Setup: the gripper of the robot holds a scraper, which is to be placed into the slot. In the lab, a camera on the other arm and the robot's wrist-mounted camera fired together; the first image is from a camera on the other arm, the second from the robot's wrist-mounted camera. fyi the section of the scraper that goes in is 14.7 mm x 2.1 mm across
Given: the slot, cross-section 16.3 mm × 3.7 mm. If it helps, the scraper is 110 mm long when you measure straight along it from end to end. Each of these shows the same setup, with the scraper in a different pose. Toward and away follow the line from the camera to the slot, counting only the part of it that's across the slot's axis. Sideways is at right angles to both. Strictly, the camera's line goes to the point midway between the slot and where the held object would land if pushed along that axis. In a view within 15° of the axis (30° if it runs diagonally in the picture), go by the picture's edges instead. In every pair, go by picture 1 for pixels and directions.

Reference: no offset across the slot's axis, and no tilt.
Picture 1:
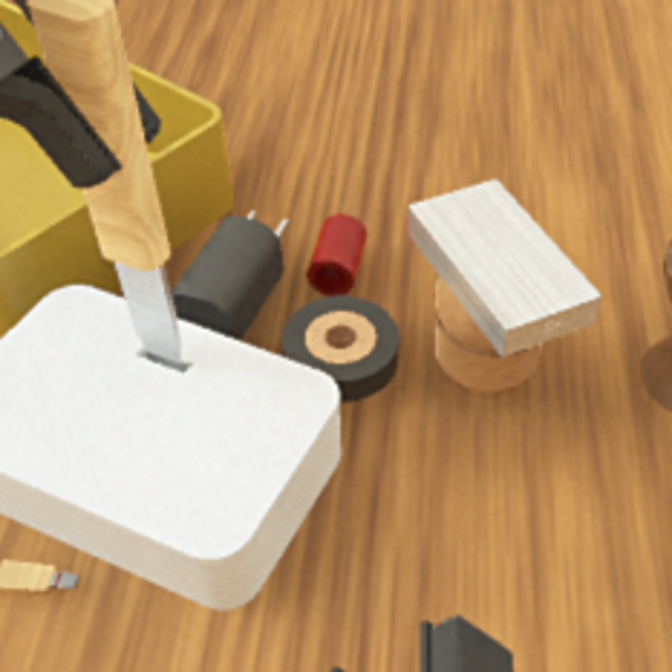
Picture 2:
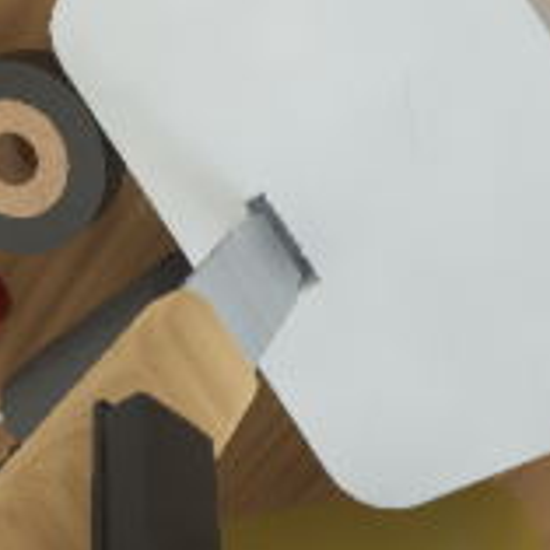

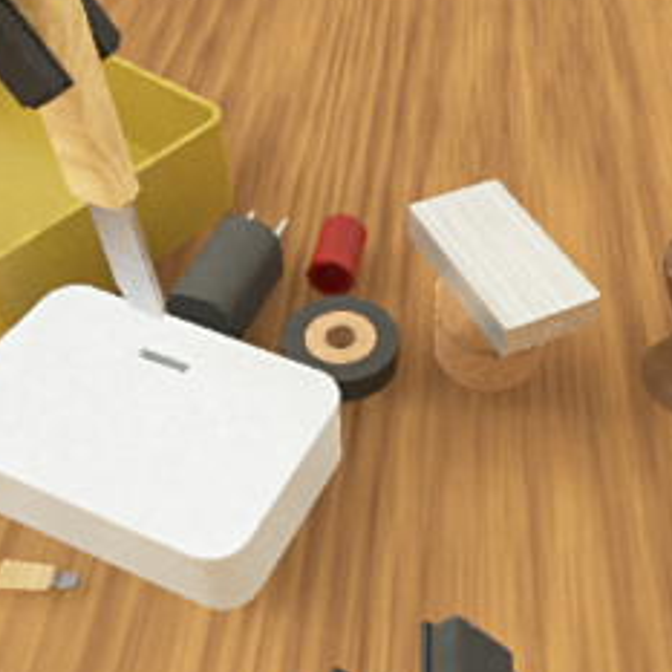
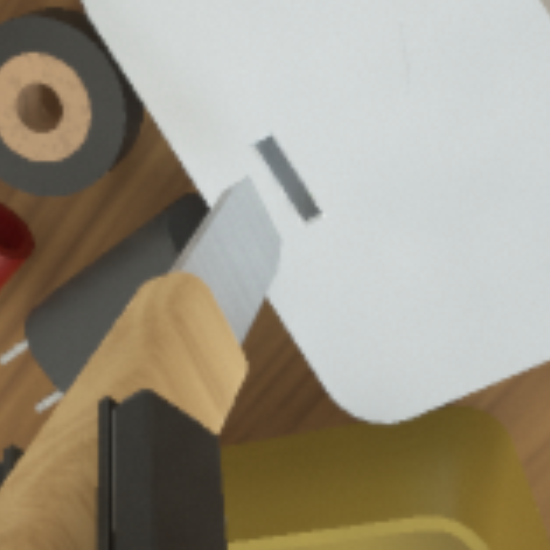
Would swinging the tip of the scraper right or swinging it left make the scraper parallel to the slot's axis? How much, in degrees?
left, 3°

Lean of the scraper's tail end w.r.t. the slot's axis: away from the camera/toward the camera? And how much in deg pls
away, 4°

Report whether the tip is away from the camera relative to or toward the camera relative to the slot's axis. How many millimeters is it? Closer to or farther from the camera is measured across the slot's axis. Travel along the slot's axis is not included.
toward, 2.4 mm

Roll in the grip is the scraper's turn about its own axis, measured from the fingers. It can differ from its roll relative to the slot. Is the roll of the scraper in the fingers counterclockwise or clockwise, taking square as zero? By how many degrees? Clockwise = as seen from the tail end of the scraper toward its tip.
clockwise, 9°

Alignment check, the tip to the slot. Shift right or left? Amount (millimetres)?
right, 1.3 mm

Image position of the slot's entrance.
x=164, y=359

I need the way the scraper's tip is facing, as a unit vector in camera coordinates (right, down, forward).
[0.04, 0.69, 0.73]

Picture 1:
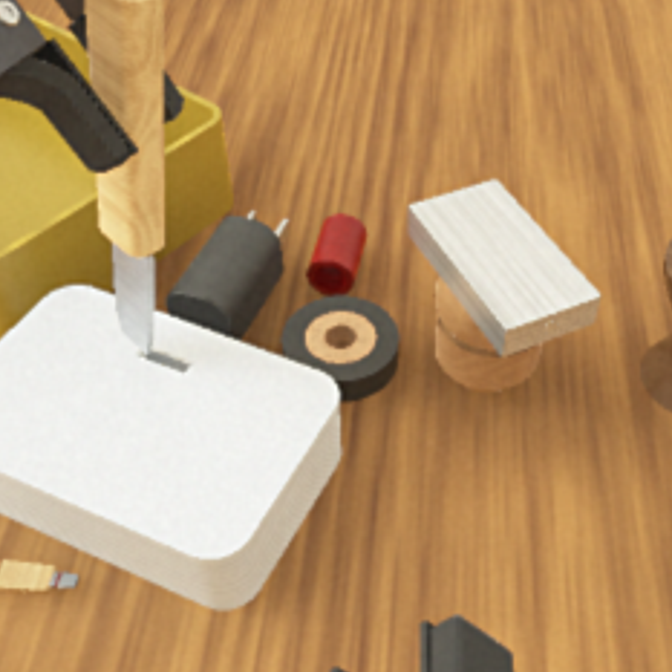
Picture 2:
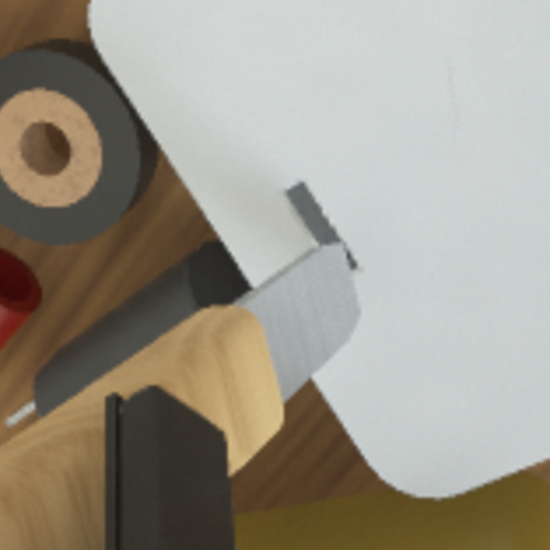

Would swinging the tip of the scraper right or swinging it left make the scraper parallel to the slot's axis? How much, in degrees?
right, 9°

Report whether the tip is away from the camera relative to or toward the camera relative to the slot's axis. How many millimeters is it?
away, 4.4 mm

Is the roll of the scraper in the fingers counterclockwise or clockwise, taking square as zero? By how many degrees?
clockwise, 18°

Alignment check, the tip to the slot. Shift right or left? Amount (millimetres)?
right, 6.5 mm

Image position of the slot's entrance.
x=164, y=359

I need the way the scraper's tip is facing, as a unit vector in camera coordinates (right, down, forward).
[-0.19, 0.66, 0.72]

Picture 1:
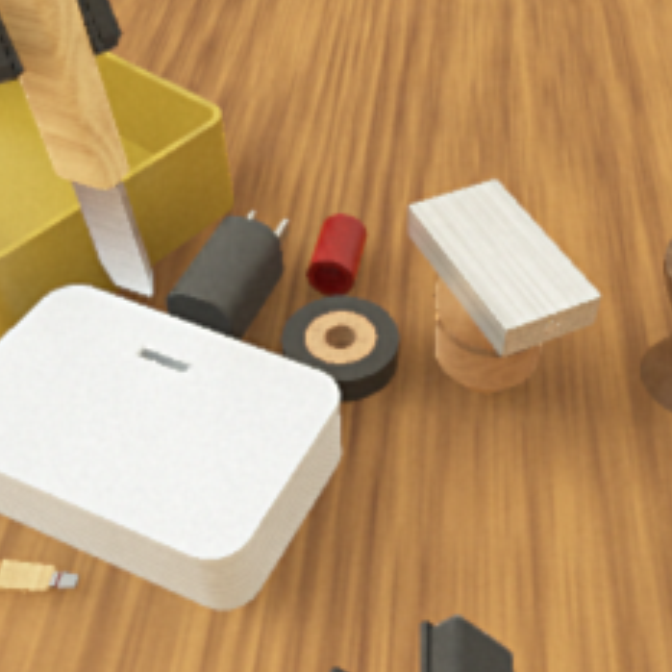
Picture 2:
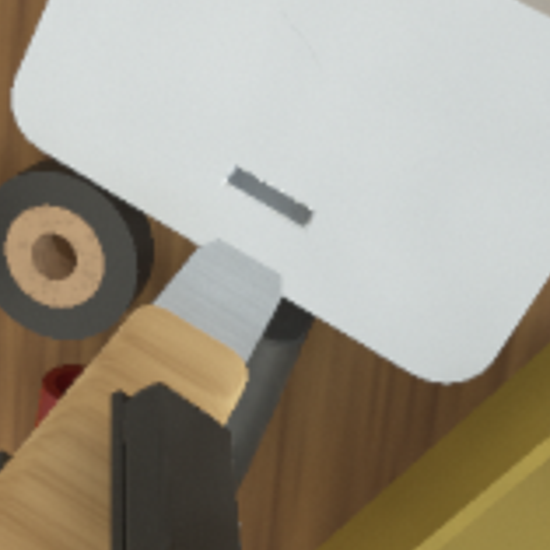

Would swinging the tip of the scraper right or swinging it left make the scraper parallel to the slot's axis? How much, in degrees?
left, 3°

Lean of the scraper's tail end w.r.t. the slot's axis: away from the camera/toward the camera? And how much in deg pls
toward, 1°

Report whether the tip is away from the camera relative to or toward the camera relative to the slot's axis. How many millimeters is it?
away, 2.6 mm

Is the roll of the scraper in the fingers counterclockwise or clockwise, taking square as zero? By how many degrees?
counterclockwise, 29°

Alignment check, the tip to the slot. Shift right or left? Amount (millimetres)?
right, 2.9 mm

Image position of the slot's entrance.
x=164, y=359

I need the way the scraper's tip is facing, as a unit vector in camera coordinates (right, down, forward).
[0.01, 0.63, 0.78]
